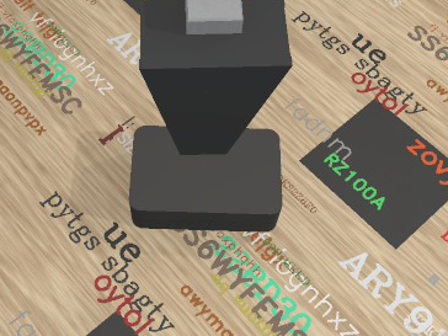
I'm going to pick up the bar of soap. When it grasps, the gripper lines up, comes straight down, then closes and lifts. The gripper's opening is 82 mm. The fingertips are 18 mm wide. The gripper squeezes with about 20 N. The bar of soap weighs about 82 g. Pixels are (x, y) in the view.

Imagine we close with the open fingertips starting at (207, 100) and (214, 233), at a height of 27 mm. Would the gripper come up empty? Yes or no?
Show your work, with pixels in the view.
Way in: clear.
Between the pads: nothing. They close 3 mm short of it.
Answer: Yes
